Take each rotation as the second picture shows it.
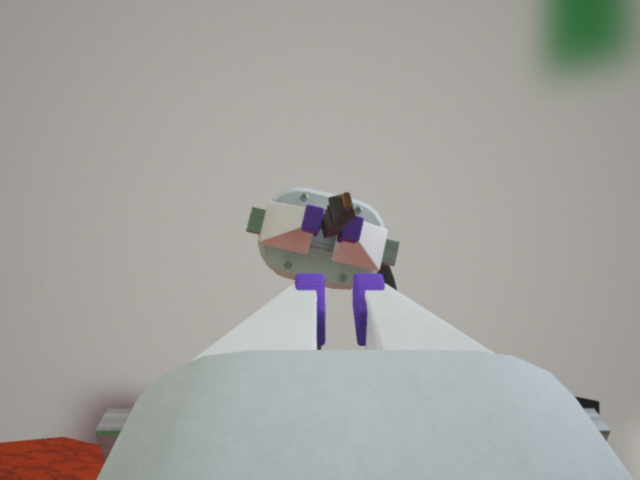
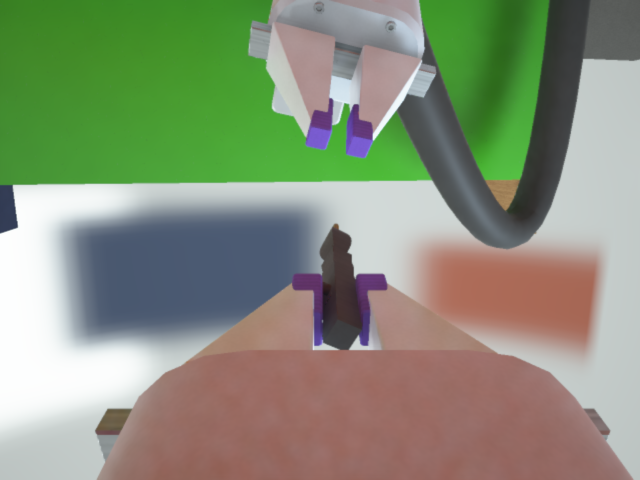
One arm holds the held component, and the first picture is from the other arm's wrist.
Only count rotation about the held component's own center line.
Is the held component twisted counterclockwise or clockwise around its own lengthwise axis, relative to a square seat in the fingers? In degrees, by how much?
Clockwise, 27°

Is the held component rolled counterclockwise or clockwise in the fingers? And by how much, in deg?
Clockwise, 27°
